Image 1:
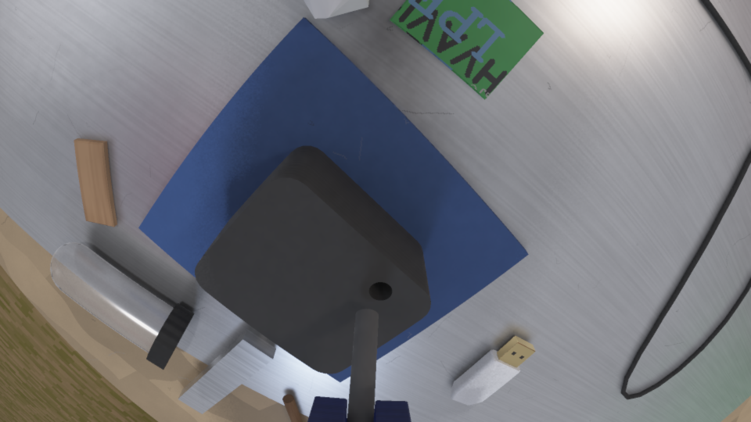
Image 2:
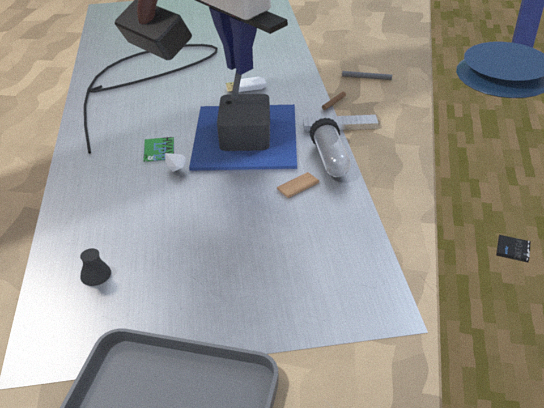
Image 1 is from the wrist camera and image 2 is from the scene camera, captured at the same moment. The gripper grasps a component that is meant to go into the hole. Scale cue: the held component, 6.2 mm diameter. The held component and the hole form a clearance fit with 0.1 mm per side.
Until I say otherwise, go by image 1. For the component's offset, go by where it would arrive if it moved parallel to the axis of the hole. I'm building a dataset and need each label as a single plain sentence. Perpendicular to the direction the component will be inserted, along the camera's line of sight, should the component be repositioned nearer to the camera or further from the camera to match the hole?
It should be repositioned nearer to the camera.
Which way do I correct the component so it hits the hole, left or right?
right
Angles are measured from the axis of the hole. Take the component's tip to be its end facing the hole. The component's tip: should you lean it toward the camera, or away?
away
